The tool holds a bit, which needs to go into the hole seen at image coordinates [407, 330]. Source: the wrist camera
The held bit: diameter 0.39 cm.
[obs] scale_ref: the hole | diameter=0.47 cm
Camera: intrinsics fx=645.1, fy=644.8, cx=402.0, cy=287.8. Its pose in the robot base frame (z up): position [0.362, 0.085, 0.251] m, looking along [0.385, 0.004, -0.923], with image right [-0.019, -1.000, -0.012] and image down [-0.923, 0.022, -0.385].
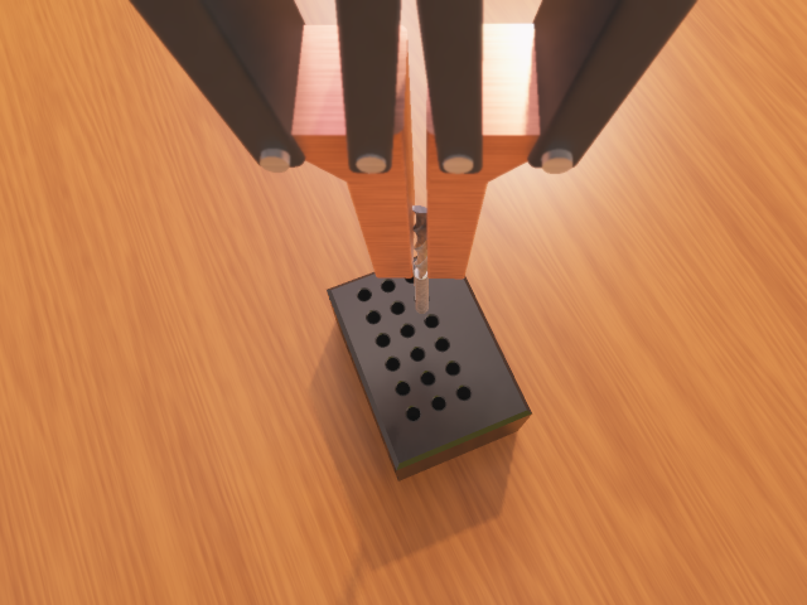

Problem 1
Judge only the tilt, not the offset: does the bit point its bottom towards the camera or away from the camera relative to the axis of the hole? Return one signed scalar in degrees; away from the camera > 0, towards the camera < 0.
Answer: 1
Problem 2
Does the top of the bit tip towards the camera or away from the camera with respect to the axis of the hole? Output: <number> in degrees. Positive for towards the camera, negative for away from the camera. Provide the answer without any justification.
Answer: 1
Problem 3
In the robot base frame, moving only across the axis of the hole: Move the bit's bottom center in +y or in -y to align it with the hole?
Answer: +y
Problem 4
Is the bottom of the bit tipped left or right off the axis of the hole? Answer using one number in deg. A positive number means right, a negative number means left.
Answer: 1
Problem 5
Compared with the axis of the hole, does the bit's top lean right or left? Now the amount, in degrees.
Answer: Left, 1°
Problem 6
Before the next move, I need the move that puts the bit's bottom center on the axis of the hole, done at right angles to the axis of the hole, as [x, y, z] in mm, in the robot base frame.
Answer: [4.2, 4.5, 0.0]
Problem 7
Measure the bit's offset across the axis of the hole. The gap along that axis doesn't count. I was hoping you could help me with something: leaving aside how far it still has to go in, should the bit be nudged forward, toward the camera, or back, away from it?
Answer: back
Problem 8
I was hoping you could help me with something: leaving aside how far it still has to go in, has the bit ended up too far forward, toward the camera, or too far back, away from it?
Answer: forward
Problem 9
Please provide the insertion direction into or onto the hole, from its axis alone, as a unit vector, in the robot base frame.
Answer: [0.00, 0.00, -1.00]
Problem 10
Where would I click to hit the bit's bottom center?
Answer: (422, 308)
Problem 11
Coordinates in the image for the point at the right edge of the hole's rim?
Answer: (414, 330)
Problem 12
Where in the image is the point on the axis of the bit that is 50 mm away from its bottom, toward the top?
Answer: (420, 234)
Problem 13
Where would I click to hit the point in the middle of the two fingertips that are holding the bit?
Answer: (421, 236)
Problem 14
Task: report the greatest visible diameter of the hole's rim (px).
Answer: 13 px
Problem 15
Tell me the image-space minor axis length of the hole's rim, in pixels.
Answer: 12 px
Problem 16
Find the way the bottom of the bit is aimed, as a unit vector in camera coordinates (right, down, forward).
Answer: [0.03, 0.37, 0.93]
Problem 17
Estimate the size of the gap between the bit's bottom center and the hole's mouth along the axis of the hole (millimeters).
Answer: 33.0 mm
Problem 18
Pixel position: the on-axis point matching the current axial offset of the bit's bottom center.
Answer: (407, 295)
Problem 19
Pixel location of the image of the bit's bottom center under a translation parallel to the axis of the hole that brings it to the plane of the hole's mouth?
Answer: (420, 341)
